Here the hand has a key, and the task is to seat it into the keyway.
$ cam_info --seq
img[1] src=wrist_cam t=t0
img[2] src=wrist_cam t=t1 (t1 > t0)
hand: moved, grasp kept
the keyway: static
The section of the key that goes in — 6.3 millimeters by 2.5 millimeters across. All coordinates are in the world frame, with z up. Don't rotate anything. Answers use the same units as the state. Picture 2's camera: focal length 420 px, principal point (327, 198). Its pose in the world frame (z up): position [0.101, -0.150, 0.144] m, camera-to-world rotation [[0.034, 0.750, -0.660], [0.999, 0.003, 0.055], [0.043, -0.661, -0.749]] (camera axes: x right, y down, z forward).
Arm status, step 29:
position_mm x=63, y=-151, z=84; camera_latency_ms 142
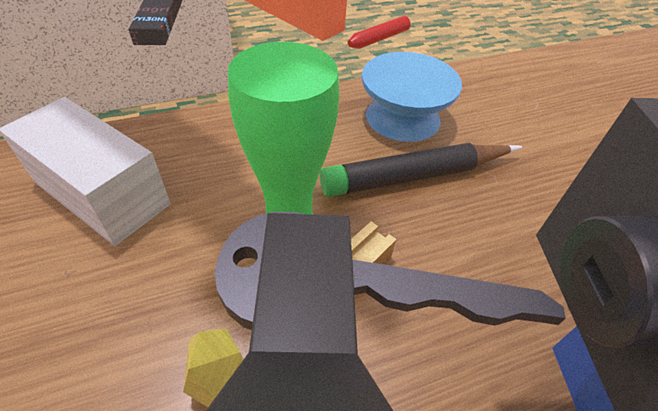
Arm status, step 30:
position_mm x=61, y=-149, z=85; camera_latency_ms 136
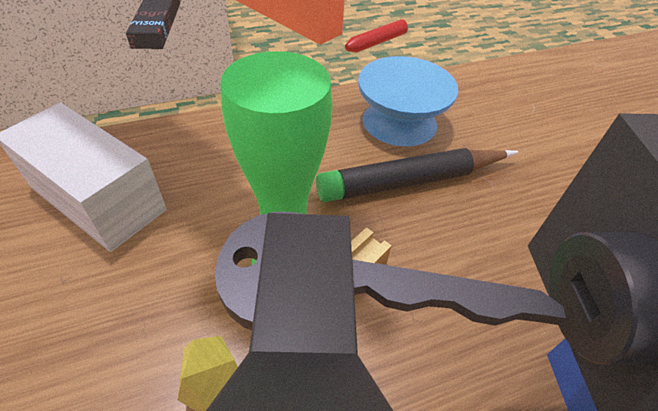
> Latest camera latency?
136 ms

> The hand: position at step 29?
x=63, y=-151, z=84

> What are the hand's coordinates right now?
x=61, y=-149, z=85
